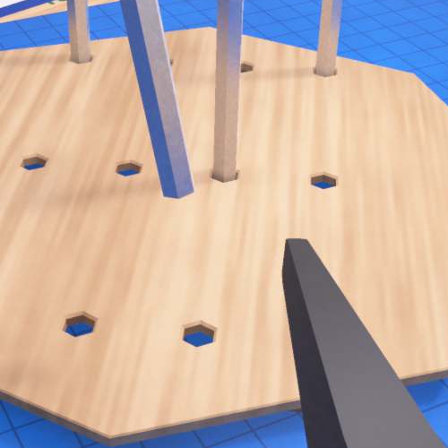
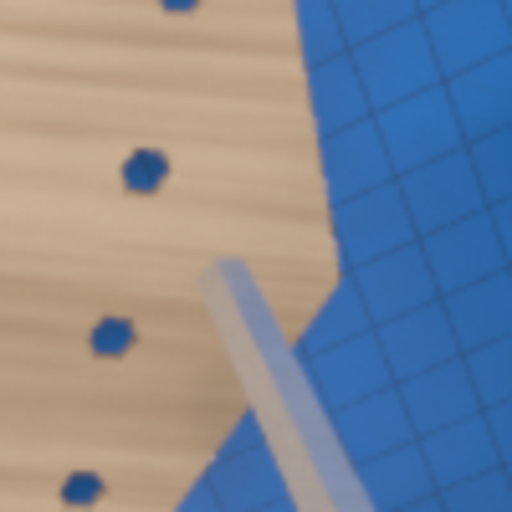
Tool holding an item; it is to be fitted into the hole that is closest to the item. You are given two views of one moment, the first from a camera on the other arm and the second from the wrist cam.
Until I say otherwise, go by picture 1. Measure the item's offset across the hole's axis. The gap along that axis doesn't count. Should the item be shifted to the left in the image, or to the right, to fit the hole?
It should be shifted to the right.
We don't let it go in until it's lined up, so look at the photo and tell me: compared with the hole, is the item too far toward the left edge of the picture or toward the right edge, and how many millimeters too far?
Toward the left edge, 4 mm
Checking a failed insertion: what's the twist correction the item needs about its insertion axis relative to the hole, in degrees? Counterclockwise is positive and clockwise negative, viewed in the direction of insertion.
-6°
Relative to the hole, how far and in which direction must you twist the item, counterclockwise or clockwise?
Twist it 6° clockwise.
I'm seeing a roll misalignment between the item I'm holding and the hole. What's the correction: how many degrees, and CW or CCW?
6° CW
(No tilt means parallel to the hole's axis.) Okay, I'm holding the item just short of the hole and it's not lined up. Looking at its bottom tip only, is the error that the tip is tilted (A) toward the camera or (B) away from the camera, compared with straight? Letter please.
A
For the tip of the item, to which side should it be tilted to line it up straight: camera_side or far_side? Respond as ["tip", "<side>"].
["tip", "far_side"]
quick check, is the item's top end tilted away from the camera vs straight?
yes
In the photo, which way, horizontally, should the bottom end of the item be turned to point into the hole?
Left
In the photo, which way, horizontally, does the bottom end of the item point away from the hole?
Right
